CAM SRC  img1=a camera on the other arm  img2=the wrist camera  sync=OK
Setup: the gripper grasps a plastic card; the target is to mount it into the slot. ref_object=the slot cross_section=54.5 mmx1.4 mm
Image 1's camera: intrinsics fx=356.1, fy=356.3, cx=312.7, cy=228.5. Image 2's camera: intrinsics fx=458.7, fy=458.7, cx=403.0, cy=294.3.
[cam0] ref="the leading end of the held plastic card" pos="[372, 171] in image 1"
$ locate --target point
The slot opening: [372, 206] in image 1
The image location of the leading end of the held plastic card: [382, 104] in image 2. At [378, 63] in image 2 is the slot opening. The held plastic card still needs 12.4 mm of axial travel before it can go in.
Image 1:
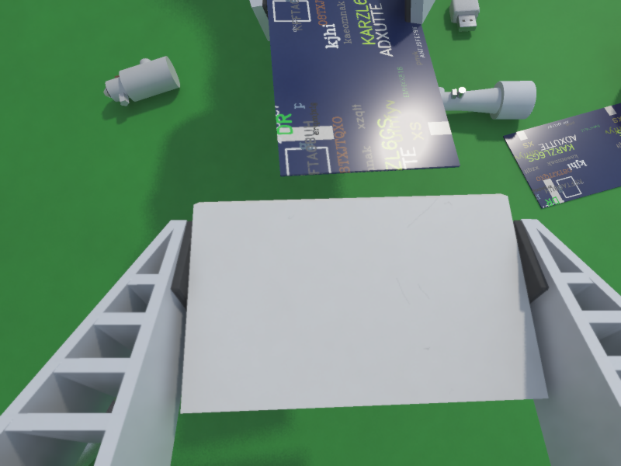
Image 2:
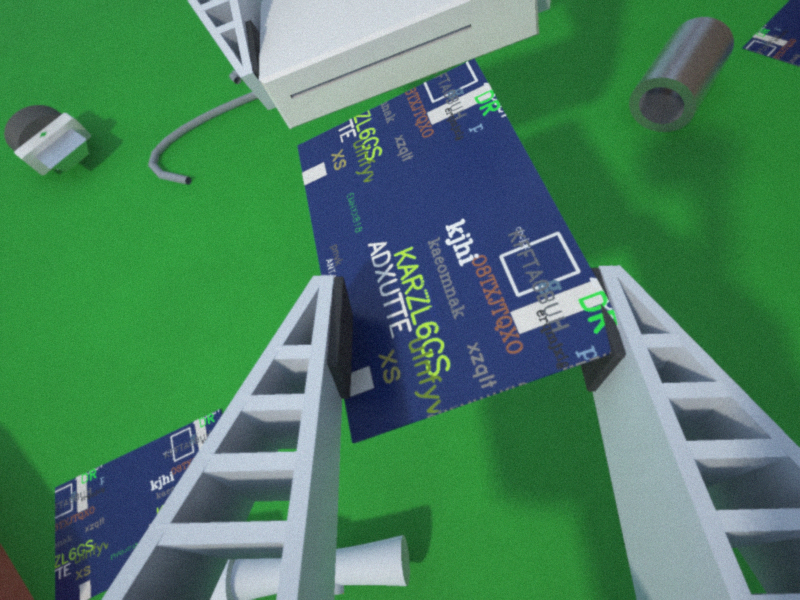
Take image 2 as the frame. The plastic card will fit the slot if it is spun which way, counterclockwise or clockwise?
clockwise

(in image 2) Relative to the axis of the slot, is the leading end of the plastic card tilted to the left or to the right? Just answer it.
Left

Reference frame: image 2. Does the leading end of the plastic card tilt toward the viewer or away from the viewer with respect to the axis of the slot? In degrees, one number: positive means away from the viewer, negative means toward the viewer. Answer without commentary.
-3

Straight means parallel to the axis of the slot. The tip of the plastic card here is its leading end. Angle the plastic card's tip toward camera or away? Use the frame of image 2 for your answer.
away

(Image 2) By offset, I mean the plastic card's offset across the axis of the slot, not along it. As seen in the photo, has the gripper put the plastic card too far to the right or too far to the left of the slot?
It has put it too far to the left.

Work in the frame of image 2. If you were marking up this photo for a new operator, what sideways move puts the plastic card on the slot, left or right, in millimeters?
Right, 1.3 mm
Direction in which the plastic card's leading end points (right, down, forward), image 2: [-0.24, -0.83, 0.50]
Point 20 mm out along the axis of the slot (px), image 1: [366, 140]

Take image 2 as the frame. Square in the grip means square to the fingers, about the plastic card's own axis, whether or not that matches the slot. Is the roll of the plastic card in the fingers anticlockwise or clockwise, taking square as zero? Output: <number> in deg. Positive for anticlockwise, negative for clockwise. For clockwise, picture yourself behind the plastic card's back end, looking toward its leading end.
18
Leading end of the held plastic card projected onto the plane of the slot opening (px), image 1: [376, 211]
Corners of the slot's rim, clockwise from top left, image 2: [292, 94], [467, 25], [468, 30], [295, 98]
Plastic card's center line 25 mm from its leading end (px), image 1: [360, 102]

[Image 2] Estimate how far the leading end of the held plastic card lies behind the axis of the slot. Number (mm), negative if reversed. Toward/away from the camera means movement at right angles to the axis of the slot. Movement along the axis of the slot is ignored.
4.6
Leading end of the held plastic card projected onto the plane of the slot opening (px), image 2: [377, 79]
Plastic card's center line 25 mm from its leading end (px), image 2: [404, 166]
